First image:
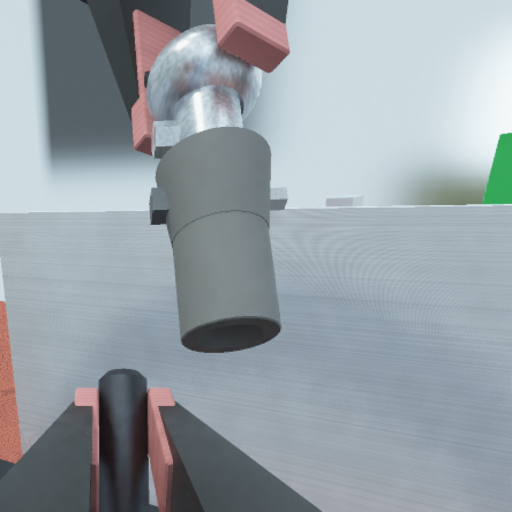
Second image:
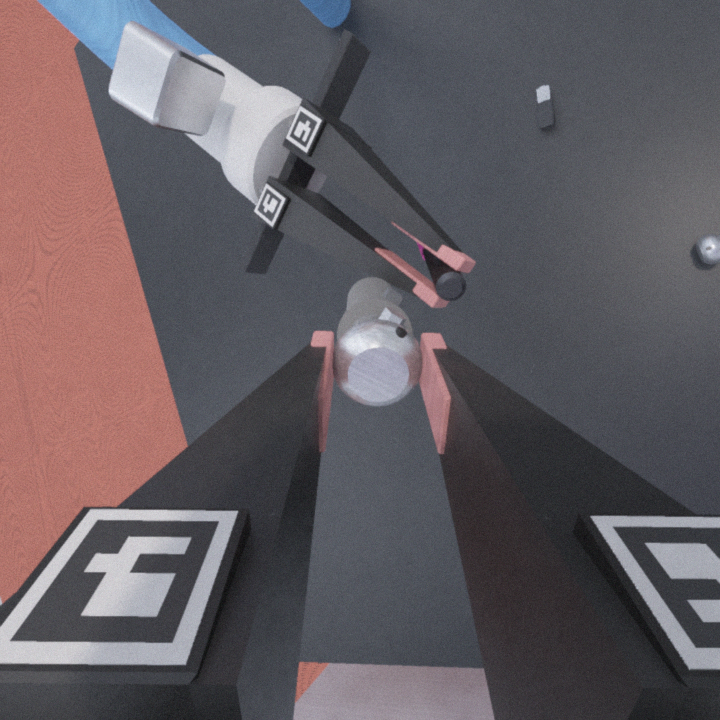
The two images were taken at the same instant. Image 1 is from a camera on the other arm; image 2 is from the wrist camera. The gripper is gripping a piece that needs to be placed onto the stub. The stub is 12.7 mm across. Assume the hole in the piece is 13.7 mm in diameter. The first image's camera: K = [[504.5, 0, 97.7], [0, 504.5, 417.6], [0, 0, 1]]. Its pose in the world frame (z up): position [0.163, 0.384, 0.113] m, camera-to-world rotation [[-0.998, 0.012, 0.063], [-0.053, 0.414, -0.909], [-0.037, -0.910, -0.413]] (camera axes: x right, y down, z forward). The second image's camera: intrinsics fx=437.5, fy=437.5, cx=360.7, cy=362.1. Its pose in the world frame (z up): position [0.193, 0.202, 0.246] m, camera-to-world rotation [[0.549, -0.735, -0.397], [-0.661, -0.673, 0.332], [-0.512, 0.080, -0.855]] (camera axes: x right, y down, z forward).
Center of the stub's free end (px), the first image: [122, 373]
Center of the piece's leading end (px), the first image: [230, 337]
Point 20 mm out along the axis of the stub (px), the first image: [122, 301]
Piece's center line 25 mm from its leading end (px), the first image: [218, 230]
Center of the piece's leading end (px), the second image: [371, 301]
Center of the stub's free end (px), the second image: [451, 288]
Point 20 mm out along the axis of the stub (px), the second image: [459, 304]
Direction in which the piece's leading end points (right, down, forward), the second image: [0.00, -0.42, 0.91]
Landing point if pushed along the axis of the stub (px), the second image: [371, 300]
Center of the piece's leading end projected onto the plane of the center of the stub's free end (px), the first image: [230, 340]
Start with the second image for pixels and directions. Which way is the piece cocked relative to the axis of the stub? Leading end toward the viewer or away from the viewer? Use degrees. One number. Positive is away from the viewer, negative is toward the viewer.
+1
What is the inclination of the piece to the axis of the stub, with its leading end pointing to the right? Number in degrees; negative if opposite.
-3
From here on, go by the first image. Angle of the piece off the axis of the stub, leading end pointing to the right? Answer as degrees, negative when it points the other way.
+3
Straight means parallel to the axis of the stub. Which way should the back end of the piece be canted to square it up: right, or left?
It should be canted right.
